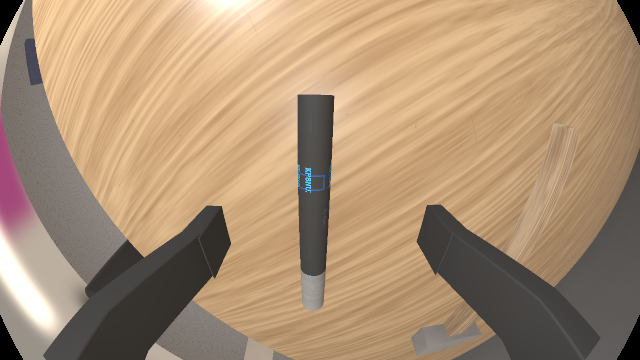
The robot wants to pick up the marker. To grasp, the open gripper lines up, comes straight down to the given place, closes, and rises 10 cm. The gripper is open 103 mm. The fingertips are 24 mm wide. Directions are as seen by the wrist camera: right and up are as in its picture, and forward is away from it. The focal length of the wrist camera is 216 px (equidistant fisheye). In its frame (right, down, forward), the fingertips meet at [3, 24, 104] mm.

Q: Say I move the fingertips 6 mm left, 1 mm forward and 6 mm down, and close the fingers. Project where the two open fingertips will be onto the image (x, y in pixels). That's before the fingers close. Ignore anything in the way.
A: [218, 236] and [410, 236]

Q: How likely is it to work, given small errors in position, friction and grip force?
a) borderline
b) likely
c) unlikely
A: c
